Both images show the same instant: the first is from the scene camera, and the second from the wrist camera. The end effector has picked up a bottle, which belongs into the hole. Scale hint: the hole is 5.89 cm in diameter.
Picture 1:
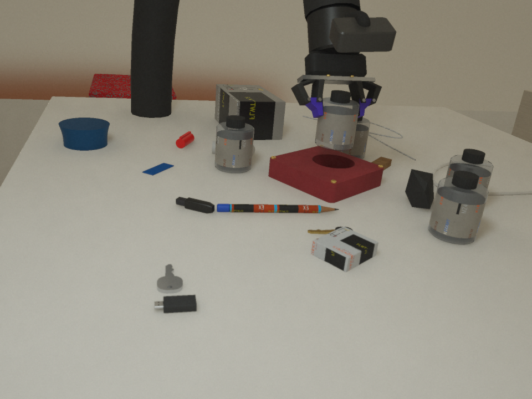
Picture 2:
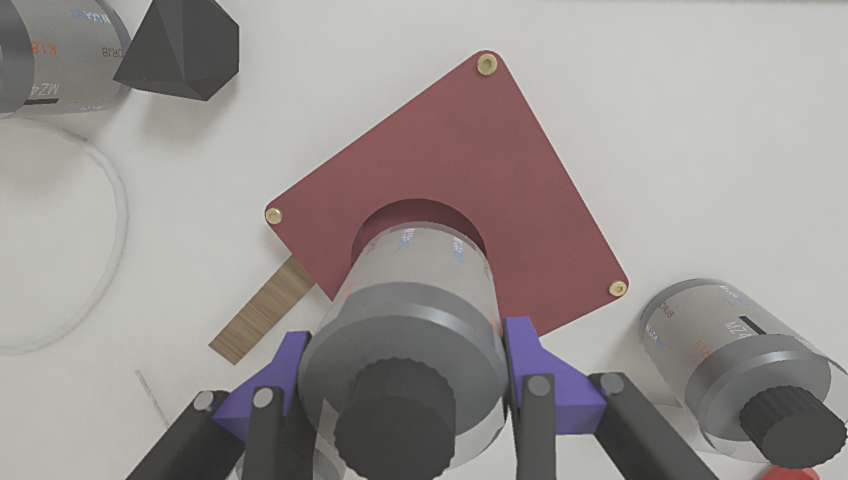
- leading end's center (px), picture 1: (333, 145)
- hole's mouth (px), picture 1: (333, 161)
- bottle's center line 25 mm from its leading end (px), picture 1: (336, 127)
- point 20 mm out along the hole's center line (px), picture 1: (335, 147)
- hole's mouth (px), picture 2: (418, 265)
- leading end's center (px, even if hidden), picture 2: (422, 285)
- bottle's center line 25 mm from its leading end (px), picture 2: (416, 322)
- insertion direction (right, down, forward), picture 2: [0.08, -0.36, 0.93]
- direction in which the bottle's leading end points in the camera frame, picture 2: [0.08, -0.36, 0.93]
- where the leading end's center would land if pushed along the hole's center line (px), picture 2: (427, 260)
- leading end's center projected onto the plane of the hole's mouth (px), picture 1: (331, 161)
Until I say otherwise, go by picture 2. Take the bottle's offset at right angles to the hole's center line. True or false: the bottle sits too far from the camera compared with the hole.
False
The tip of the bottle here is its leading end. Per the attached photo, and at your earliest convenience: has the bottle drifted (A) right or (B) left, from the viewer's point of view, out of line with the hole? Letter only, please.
A
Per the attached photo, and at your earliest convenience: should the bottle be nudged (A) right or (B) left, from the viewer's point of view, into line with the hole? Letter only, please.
B
